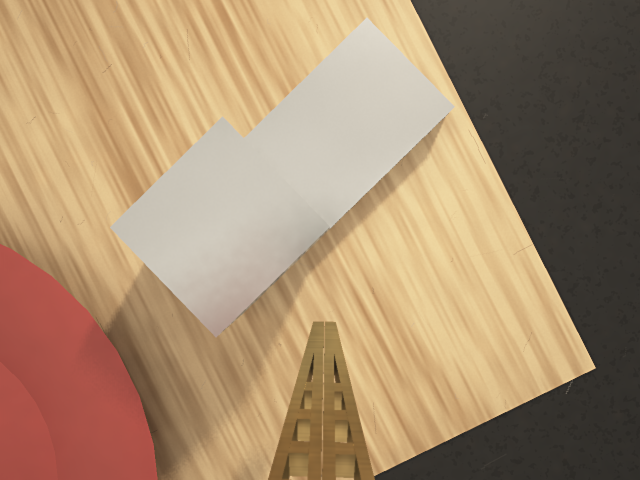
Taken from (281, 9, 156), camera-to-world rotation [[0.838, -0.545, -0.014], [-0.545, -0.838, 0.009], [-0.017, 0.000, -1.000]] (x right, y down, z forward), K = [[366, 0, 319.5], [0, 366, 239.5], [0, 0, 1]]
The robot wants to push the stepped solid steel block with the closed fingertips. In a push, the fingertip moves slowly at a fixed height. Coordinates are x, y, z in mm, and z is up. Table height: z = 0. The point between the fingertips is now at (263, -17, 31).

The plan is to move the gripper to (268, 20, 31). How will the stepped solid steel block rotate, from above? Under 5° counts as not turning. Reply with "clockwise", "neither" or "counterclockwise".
neither

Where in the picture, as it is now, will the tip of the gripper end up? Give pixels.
(277, 230)

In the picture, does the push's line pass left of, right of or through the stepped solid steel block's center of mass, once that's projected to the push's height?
Through it

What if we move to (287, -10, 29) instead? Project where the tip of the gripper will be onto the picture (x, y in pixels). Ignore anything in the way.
(370, 276)

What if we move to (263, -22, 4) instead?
(331, 324)

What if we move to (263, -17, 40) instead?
(324, 336)
